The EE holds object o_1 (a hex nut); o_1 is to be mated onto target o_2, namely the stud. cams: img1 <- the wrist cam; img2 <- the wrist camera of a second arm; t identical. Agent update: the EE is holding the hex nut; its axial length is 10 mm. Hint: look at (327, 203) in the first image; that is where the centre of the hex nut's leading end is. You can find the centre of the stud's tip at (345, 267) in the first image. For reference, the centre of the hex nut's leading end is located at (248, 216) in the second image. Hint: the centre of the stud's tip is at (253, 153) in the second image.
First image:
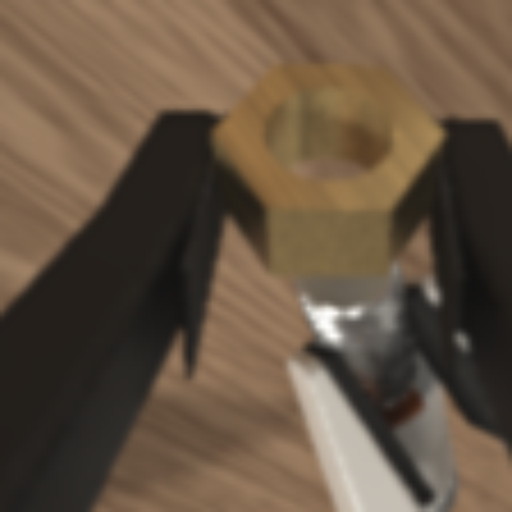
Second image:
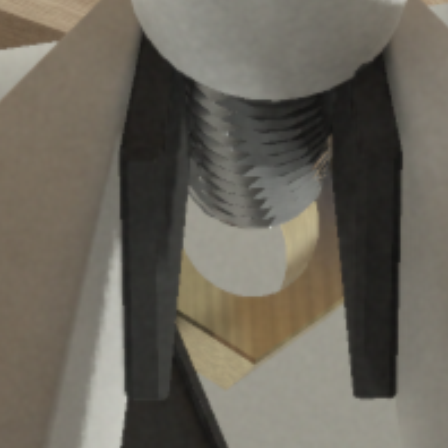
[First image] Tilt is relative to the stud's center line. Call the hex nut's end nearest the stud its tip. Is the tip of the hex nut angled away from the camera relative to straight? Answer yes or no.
no
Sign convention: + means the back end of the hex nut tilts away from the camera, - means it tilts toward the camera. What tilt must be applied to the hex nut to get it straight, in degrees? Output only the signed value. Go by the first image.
-7.0
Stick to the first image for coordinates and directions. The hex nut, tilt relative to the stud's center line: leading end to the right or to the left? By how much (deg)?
Left, 10.8 degrees
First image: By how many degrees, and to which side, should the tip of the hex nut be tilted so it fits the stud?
10.8° to the right
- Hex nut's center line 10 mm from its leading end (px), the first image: (329, 134)
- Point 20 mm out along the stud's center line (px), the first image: (318, 168)
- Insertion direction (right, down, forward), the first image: [0.12, 0.56, 0.82]
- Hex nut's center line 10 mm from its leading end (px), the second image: (221, 250)
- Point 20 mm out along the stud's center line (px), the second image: (246, 244)
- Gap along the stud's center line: 13.4 mm
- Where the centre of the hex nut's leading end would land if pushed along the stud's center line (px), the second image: (253, 152)
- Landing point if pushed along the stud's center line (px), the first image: (345, 266)
